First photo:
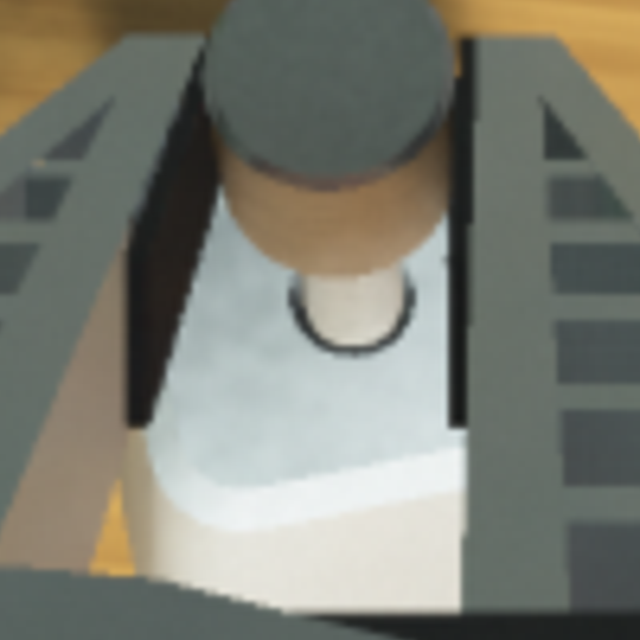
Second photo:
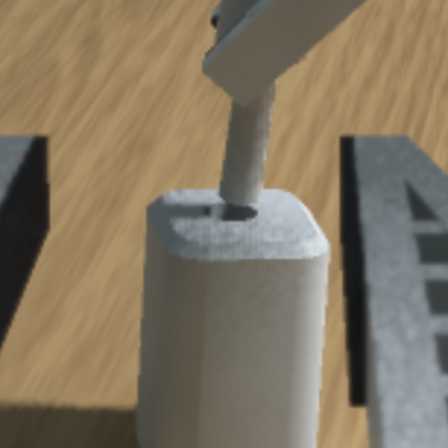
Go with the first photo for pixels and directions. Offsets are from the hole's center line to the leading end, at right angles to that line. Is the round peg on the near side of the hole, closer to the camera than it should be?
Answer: Yes
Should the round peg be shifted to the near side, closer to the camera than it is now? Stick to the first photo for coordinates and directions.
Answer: No
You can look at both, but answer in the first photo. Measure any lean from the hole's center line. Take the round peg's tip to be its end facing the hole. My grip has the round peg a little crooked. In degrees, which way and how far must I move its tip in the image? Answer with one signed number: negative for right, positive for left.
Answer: 4.4°
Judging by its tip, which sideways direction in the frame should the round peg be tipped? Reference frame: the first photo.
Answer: Left
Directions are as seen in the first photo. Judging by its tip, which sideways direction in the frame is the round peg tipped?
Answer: Right
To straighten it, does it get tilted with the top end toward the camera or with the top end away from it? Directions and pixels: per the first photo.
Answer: Top away
